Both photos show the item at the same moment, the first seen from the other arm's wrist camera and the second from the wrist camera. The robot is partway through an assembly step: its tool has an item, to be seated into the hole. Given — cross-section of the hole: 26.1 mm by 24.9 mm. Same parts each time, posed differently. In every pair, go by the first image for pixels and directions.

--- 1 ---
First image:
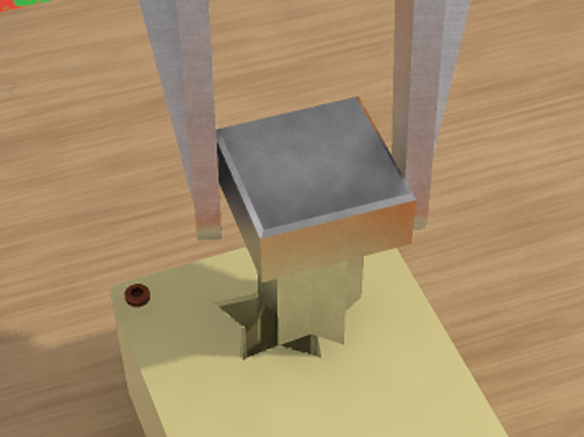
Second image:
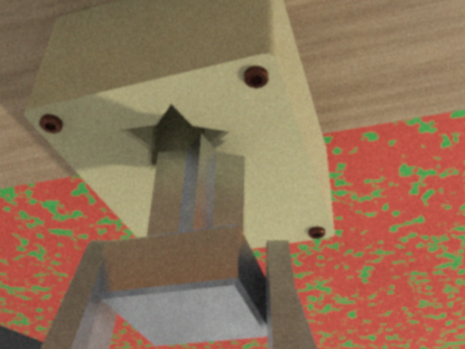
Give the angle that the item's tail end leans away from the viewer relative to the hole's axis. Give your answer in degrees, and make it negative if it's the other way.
0

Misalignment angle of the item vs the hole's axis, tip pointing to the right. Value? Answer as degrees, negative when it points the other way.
0

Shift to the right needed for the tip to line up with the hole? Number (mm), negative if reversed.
-7
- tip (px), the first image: (310, 310)

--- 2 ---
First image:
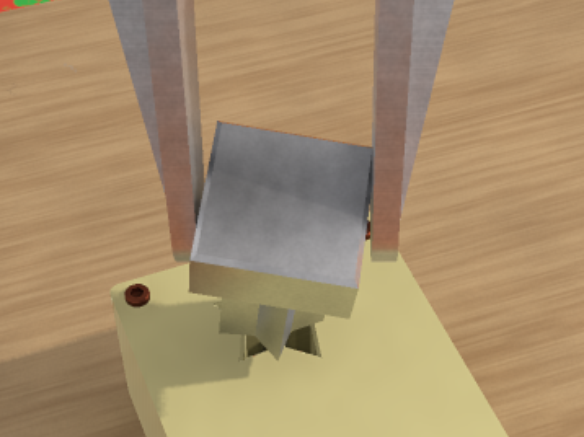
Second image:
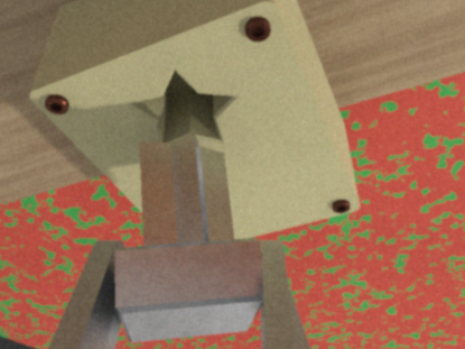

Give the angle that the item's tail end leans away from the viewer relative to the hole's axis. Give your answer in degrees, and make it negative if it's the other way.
-13

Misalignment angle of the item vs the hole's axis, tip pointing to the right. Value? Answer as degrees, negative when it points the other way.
-5

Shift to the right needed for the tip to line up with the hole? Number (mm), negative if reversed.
2
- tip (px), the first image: (268, 311)
